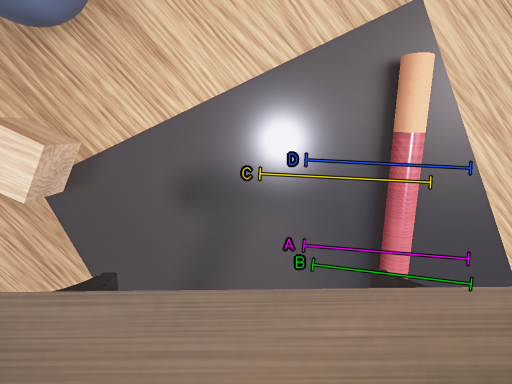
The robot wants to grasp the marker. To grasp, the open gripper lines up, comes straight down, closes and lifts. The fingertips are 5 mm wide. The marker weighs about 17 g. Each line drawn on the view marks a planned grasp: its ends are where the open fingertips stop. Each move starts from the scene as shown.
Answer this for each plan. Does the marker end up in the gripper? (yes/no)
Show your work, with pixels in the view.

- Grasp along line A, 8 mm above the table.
Open fingertips: (303, 245) and (468, 258)
Way in: clear.
The fingers overlap it by 8 mm from their tips.
Width at the pads: 15 mm
Once gripped, the pads press on it about 5° from head-on.
Weight: about 17 g
Center of mass: (403, 184), 42 mm horizontally from the middle of where it's gripped
The pads can hold that.
Answer: yes

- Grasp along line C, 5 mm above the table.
Open fingertips: (260, 173) and (430, 182)
Way in: clear.
The fingers overlap it by 11 mm from their tips.
Width at the pads: 16 mm
Once gripped, the pads press on it head-on.
Weight: about 17 g
Center of mass: (403, 184), 2 mm horizontally from the middle of where it's gripped
The pads can hold that.
Answer: yes
